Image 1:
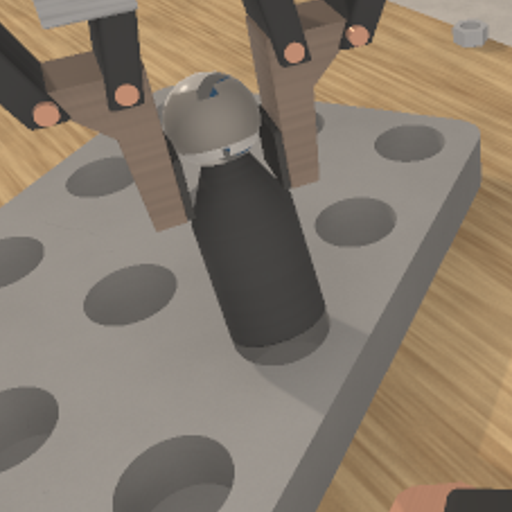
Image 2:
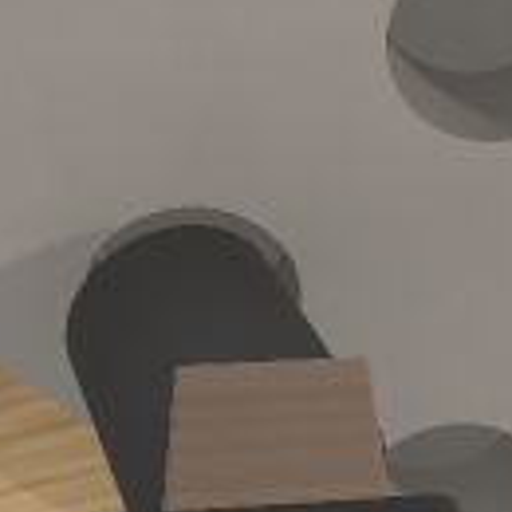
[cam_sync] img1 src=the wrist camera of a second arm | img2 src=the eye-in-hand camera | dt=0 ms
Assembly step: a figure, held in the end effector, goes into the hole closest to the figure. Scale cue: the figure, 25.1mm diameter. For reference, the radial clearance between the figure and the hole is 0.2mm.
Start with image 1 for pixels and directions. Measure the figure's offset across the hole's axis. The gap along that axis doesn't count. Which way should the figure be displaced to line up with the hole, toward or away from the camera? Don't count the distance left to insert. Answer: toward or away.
away

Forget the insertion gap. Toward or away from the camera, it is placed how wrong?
Too much toward the camera

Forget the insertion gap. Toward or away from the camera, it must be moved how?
Away from the camera

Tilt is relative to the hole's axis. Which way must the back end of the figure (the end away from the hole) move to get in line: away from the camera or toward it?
Toward it

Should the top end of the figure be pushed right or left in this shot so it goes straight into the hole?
Right.
